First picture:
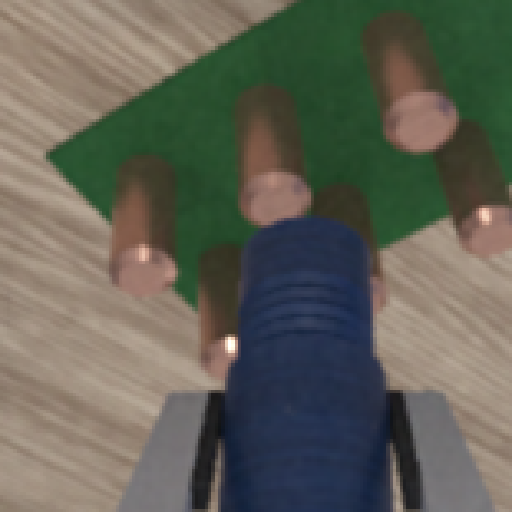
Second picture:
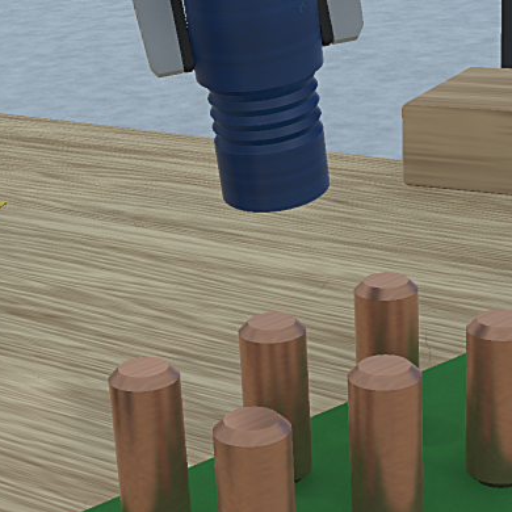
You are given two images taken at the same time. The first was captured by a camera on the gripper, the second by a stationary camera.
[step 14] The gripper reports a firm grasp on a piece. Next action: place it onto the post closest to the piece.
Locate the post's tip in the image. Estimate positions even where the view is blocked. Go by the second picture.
[271, 320]
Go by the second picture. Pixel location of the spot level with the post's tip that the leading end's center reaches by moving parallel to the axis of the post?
[282, 305]
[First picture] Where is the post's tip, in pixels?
[275, 207]
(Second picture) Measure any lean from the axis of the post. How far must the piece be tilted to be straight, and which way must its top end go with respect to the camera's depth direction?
7 degrees, top end away from the camera
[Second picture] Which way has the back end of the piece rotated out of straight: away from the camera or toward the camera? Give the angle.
Toward the camera, 7°
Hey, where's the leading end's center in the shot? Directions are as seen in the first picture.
[306, 260]
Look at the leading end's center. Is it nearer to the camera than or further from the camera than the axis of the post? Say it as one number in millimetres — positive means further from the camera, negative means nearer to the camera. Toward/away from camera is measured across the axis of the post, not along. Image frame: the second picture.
8.4
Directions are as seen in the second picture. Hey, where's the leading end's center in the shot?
[276, 190]
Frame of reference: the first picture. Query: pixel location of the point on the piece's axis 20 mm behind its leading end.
[306, 357]
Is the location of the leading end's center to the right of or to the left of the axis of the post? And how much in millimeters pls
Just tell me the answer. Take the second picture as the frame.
2.3 mm right
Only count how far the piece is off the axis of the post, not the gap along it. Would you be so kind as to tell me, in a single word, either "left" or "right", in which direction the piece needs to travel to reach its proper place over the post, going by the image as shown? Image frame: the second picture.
left
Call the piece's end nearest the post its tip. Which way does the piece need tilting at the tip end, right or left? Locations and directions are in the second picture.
Left
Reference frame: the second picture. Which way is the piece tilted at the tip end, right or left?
Right
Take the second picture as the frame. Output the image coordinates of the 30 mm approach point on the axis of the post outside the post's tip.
[263, 174]
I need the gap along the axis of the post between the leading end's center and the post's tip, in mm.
24.3
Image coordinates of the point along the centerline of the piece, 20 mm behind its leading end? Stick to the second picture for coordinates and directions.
[263, 93]
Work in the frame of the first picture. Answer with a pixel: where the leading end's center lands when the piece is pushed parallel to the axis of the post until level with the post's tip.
[293, 171]
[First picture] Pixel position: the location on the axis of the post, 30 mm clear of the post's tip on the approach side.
[289, 320]
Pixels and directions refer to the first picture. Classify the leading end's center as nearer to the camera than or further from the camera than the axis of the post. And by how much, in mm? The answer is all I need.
7.7 mm nearer
